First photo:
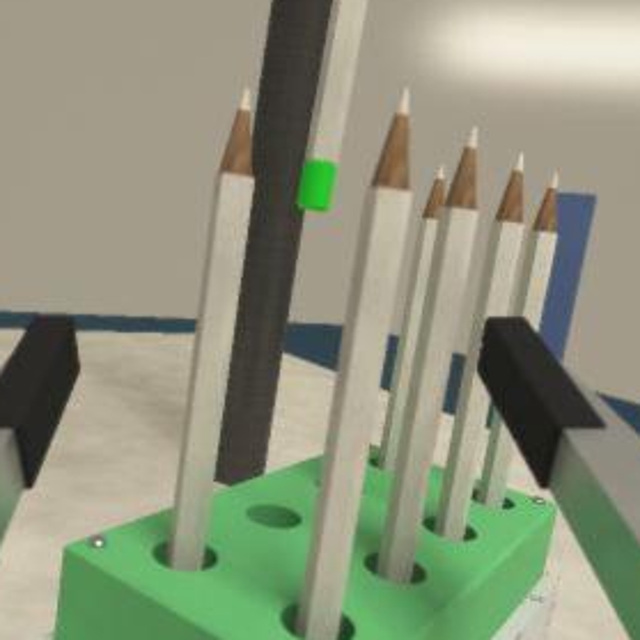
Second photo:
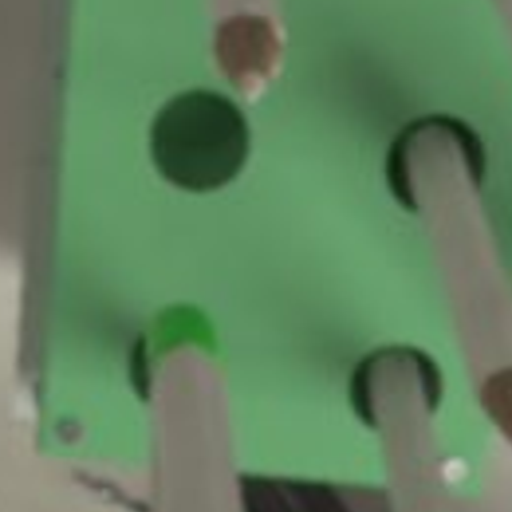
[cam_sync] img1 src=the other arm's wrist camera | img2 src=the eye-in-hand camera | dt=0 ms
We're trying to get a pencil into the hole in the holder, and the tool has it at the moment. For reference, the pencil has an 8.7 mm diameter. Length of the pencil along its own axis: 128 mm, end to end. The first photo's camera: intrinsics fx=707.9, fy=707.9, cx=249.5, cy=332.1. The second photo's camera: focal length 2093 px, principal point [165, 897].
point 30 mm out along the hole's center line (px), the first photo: [289, 412]
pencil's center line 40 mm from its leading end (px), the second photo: [198, 481]
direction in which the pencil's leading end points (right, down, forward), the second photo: [-0.04, -0.61, 0.79]
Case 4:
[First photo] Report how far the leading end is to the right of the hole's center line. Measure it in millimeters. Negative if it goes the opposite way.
-2.0
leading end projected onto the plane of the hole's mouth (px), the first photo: [267, 509]
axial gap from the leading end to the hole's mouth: 85.0 mm
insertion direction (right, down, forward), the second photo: [0.00, -0.60, 0.80]
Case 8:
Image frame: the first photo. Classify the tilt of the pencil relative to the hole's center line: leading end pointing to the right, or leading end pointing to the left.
left
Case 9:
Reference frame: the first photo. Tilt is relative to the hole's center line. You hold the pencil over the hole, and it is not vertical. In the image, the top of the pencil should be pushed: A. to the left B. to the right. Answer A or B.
A
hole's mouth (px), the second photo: [199, 141]
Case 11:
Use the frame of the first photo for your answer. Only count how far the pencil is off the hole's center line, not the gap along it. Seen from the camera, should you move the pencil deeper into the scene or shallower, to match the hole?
Shallower
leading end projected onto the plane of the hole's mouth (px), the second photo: [177, 125]
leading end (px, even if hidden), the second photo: [180, 334]
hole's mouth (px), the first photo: [273, 515]
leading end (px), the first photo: [312, 210]
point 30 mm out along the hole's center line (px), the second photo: [202, 205]
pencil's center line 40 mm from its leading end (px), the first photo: [340, 53]
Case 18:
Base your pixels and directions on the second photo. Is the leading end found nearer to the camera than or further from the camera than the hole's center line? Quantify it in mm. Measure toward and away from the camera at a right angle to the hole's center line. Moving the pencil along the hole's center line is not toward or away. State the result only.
nearer, 2.6 mm
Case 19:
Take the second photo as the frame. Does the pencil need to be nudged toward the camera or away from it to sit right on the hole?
Away from it
